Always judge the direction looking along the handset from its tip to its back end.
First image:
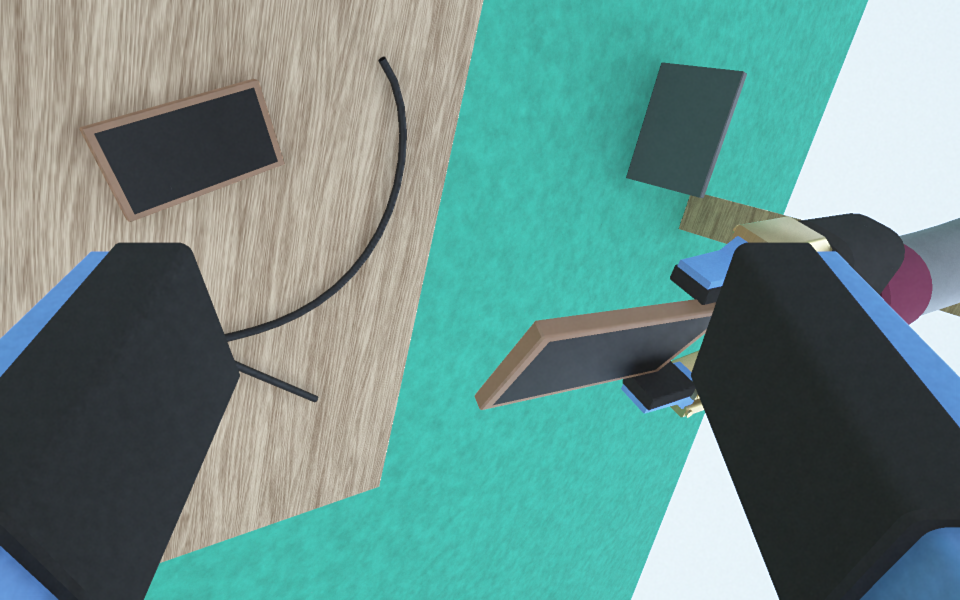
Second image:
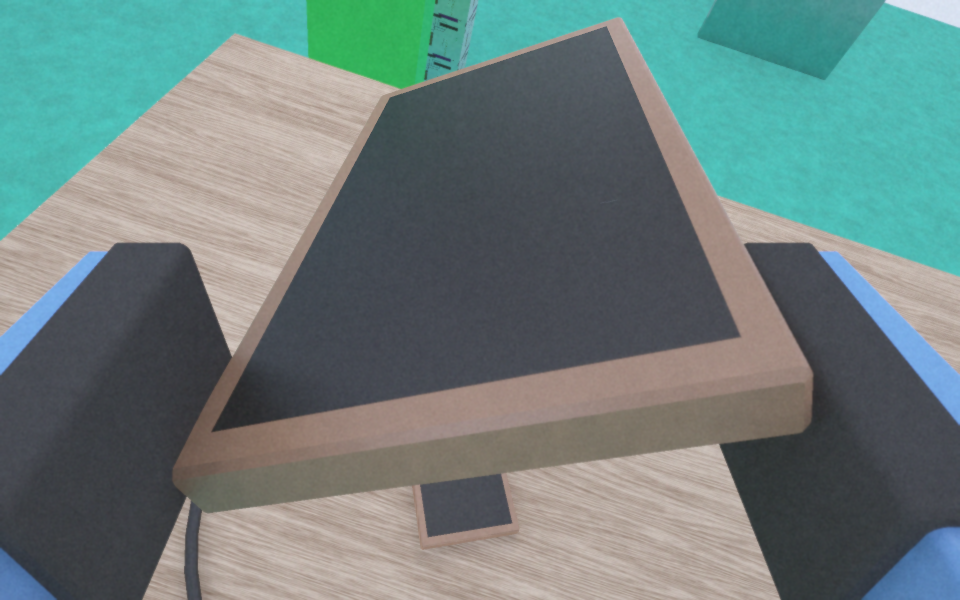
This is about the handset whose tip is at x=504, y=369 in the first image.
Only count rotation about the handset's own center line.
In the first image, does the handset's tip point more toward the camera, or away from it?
toward
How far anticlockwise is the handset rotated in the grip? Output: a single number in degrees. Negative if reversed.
-18.7
